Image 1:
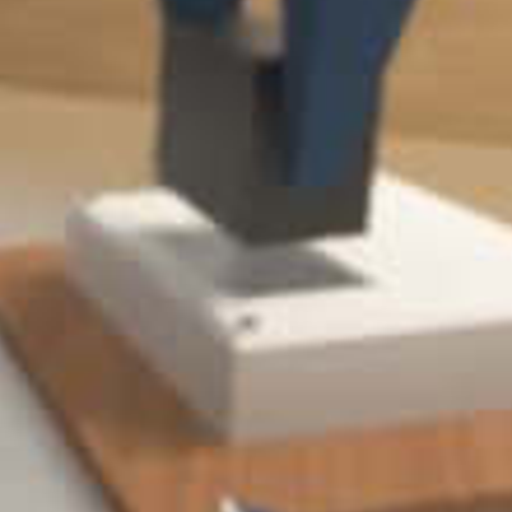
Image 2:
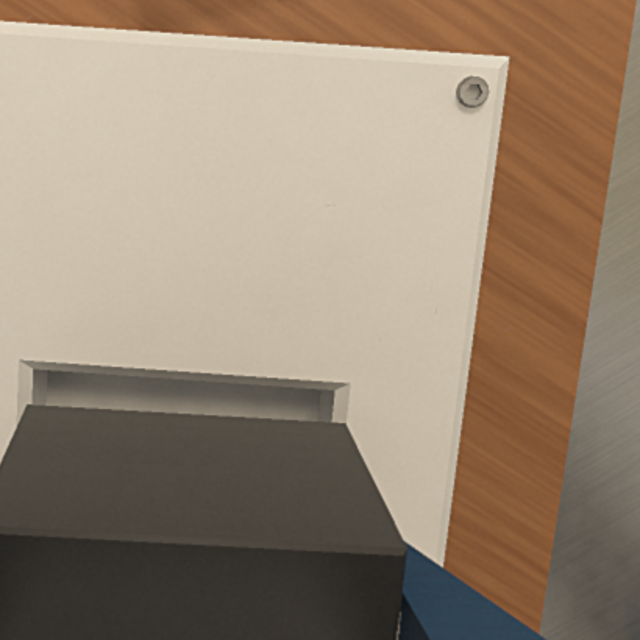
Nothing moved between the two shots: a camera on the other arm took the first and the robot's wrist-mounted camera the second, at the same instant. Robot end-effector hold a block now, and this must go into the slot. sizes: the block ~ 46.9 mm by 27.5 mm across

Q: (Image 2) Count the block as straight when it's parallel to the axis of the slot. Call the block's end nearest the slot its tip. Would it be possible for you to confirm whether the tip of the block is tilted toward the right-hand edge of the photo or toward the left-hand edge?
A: It is tilted toward the left-hand edge.

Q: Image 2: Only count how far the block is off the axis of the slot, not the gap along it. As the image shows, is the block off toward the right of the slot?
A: Yes

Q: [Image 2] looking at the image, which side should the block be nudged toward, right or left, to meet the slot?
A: left

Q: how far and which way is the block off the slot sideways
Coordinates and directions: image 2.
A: 1 mm right
